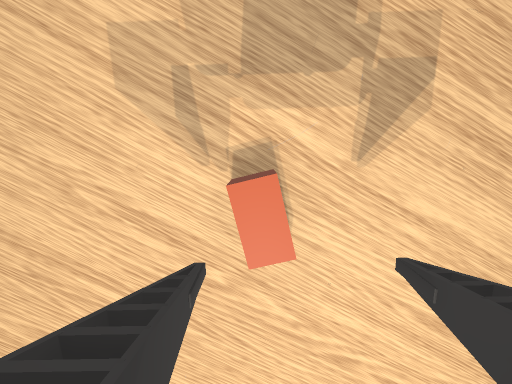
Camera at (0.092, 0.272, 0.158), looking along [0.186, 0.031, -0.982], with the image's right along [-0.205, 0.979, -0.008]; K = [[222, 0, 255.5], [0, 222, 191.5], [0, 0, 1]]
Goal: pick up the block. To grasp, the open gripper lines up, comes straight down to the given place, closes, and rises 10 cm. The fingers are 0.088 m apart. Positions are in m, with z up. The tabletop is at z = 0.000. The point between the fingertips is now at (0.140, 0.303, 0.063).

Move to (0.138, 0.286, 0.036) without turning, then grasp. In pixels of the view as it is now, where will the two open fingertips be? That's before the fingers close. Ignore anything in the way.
(188, 235) and (340, 231)

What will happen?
The fingers miss it, and close on air.
